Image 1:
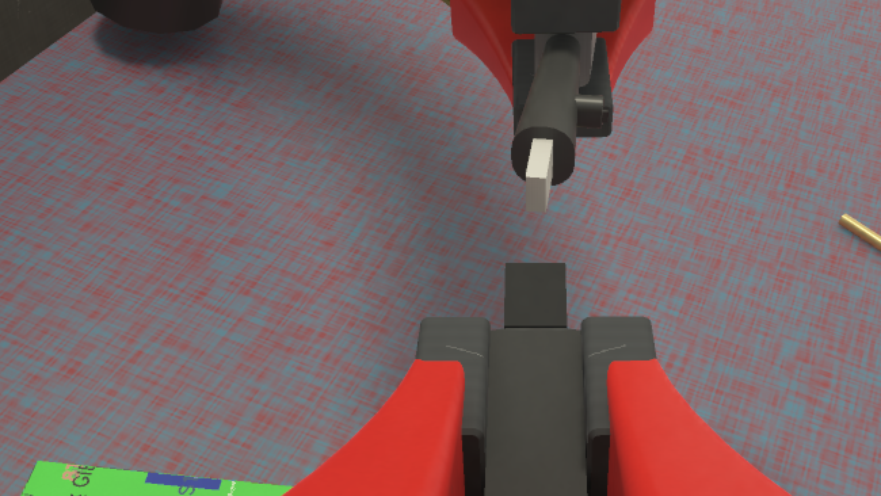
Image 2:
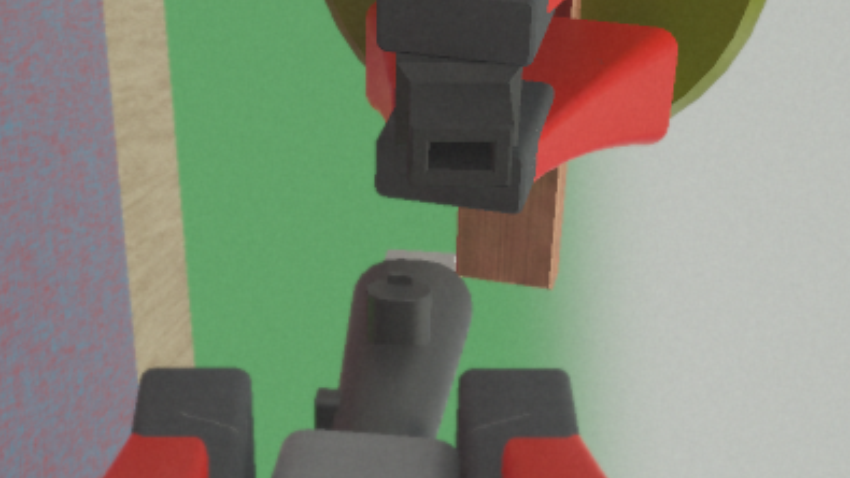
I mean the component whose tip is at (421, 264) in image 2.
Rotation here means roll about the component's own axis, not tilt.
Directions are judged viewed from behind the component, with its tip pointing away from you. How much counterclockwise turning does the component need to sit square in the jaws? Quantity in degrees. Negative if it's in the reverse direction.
1
